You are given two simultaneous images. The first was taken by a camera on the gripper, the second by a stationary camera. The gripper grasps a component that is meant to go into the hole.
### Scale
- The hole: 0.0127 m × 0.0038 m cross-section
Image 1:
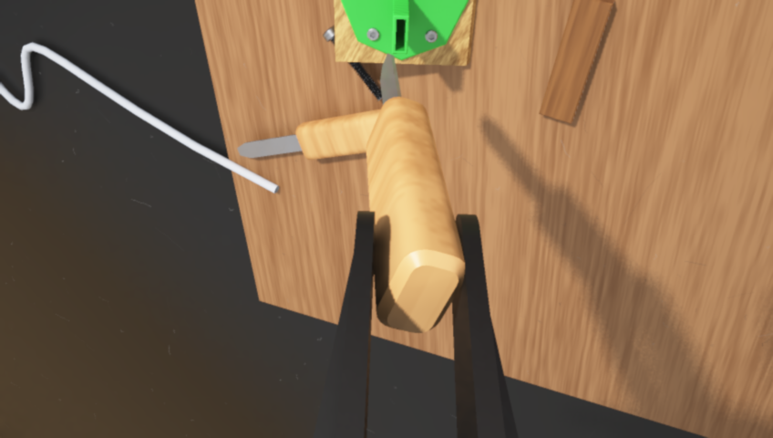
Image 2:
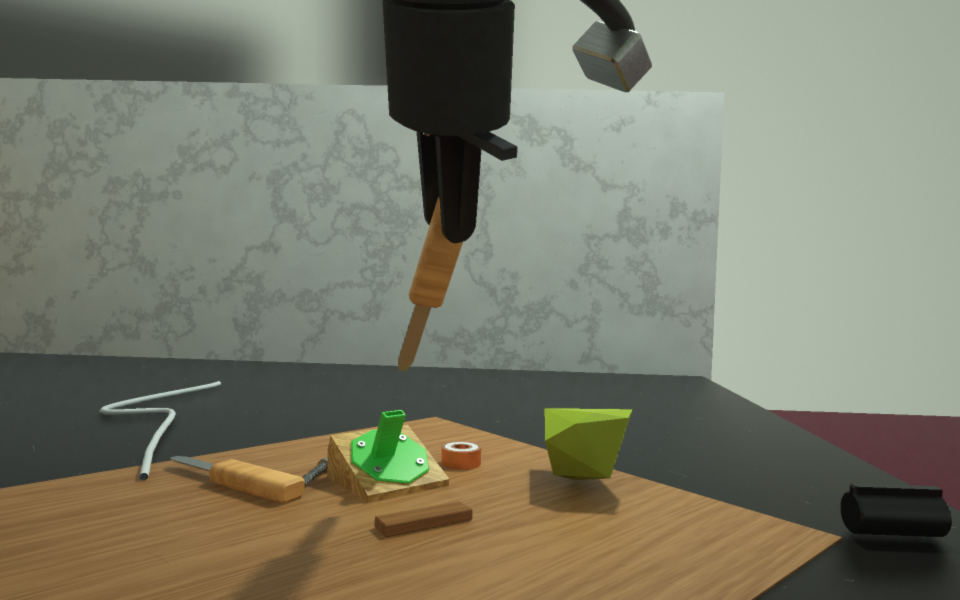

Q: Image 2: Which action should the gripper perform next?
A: Tilt the component's back end 3.8° to the far side, pivoting on its tip. Roll it 19.7° counterclockwise, as seen from its back end. Shift the component 2.2 mm right and 5.0 mm to the near side. Then push it straight in.
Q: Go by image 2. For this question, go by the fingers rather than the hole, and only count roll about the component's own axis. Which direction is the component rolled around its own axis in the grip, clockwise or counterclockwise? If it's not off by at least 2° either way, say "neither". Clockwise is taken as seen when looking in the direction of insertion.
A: clockwise
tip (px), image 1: x=385, y=59
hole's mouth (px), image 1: x=400, y=35
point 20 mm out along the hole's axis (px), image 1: x=400, y=53
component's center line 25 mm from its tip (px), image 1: x=390, y=89
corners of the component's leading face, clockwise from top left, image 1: x=387, y=52, x=389, y=53, x=383, y=66, x=382, y=65
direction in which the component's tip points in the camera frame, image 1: [-0.06, -0.57, 0.82]
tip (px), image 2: x=402, y=370
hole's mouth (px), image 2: x=394, y=413
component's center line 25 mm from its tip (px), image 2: x=412, y=338
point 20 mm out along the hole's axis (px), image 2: x=401, y=387
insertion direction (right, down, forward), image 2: [-0.28, 0.88, 0.37]
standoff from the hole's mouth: 29.6 mm
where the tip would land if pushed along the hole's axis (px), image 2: x=391, y=408
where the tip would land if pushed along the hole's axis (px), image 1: x=386, y=32
